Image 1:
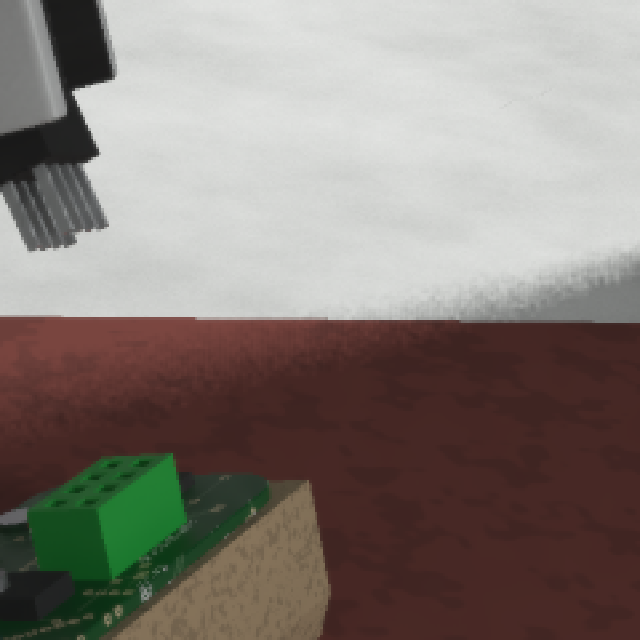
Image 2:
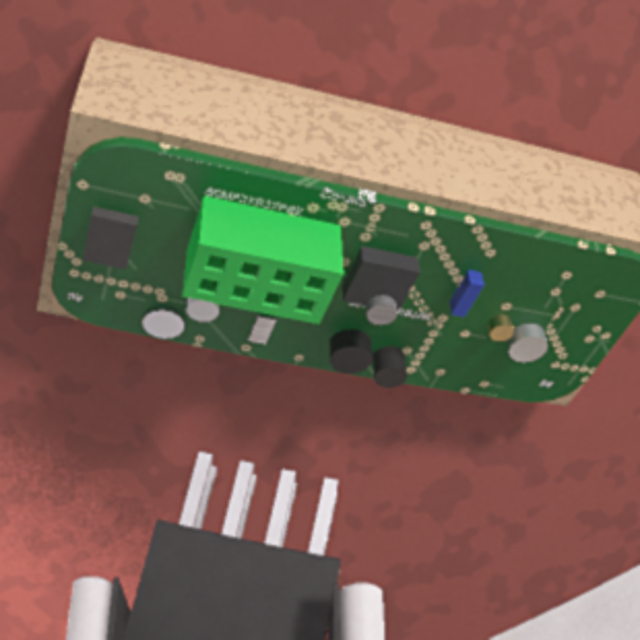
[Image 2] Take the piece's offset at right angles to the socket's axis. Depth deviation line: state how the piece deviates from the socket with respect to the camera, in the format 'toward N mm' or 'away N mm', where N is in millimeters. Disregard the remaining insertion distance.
toward 4 mm
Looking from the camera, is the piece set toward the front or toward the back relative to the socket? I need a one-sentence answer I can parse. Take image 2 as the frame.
It is set toward the front.
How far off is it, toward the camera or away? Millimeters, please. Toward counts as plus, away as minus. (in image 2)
+4 mm
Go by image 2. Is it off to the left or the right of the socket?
right
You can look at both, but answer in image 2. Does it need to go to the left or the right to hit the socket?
left
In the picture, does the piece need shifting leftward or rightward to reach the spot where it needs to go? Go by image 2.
It needs shifting leftward.
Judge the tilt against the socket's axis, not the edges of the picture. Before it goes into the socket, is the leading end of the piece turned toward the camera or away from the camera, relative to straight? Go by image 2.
toward
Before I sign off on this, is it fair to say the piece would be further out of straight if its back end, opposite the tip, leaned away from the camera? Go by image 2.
Yes
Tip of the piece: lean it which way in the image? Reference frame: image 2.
Left
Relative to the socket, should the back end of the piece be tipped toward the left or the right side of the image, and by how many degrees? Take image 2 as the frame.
Toward the right side, 12 degrees
